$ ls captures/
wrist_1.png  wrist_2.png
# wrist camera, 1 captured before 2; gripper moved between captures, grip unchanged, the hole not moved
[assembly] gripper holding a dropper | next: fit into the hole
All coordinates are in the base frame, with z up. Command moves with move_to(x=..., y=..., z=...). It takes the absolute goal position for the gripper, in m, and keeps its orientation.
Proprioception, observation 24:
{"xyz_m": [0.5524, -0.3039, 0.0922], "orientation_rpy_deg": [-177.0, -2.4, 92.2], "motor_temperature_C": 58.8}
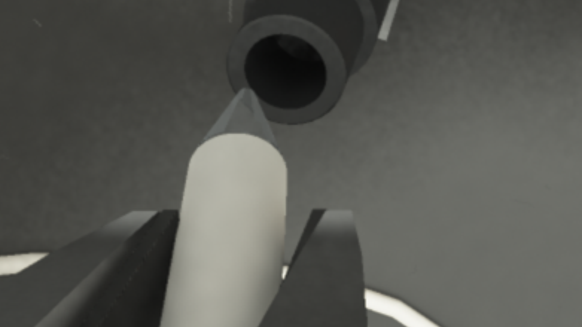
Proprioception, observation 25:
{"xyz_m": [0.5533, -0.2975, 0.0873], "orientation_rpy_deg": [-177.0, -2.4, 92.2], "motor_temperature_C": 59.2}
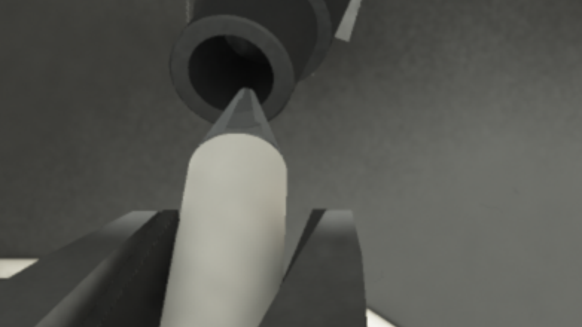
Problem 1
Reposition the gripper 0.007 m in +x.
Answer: move_to(x=0.5603, y=-0.2975, z=0.0873)
